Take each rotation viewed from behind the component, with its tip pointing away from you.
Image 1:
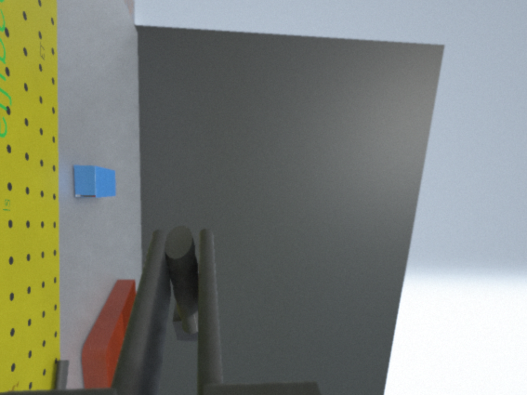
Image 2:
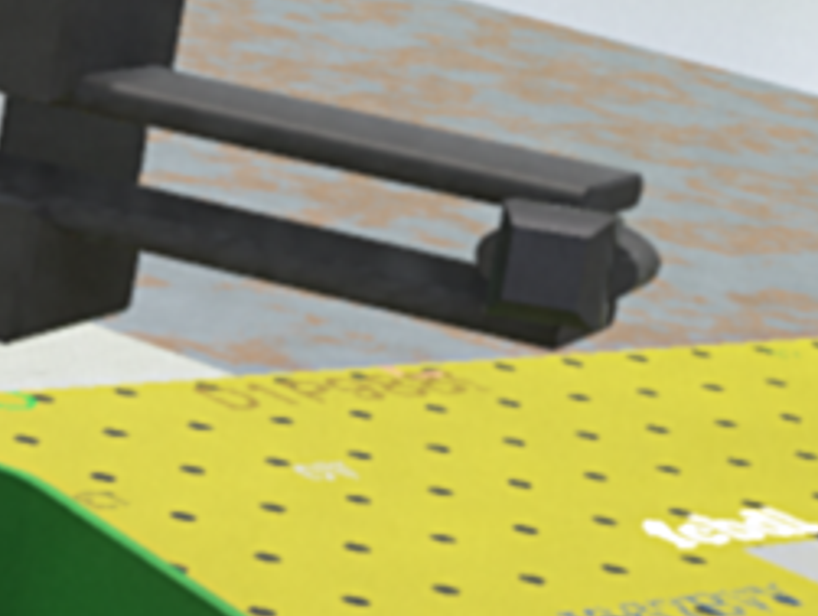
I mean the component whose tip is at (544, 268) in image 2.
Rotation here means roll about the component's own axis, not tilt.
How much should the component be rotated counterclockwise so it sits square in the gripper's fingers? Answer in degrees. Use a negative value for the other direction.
2
